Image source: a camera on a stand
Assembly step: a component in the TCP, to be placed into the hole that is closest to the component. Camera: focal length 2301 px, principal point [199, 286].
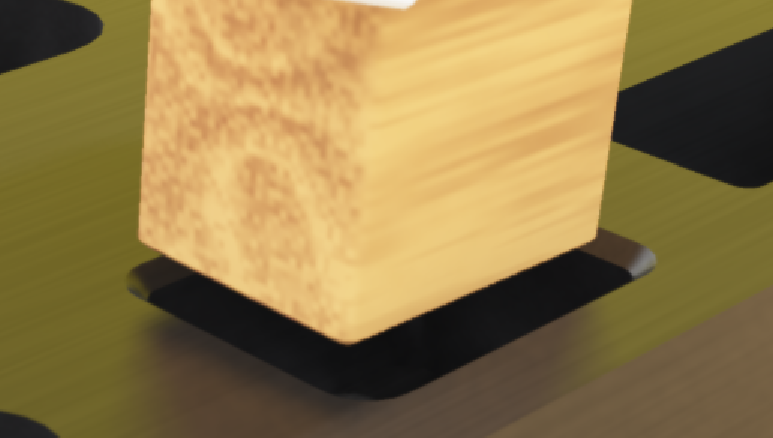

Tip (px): [369, 241]
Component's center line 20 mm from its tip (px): [391, 39]
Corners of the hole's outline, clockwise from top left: [132, 279], [415, 163], [648, 258], [366, 397]
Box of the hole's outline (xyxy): [132, 163, 648, 397]
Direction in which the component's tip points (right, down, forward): [-0.06, 0.89, 0.44]
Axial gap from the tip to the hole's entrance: 2.9 mm
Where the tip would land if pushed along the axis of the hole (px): [368, 270]
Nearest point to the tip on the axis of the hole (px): [394, 240]
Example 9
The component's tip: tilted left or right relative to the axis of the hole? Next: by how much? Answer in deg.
Left, 3°
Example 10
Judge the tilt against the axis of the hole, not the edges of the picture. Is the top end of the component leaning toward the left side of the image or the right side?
Right side
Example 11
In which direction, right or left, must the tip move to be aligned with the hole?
Right
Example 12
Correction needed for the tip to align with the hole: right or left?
Right
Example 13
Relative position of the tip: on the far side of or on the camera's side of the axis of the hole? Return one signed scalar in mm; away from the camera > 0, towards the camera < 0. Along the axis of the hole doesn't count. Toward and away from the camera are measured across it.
-0.5
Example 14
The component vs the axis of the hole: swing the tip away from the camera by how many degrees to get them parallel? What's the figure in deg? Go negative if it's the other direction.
1
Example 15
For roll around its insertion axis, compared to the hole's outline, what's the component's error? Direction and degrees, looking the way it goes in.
Counterclockwise 2°
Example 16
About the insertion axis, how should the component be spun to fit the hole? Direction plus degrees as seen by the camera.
CW 2°
